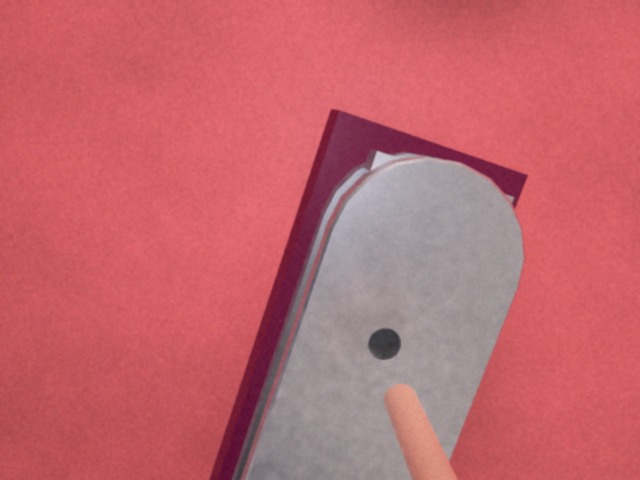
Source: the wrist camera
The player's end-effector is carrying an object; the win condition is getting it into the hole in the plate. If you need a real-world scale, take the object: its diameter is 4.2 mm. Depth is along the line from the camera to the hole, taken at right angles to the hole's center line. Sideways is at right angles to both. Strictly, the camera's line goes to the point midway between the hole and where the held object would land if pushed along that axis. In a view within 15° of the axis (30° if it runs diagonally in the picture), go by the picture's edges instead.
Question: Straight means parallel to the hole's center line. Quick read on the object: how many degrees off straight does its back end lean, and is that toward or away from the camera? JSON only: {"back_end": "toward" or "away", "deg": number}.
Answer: {"back_end": "away", "deg": 2}
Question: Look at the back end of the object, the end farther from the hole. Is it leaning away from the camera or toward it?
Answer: Away
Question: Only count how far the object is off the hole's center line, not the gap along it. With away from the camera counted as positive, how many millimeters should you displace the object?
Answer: -3.2 mm
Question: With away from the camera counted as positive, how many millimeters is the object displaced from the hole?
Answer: 3.2 mm
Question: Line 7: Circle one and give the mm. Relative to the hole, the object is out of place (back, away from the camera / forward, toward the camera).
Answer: Back, away from the camera, 3.2 mm
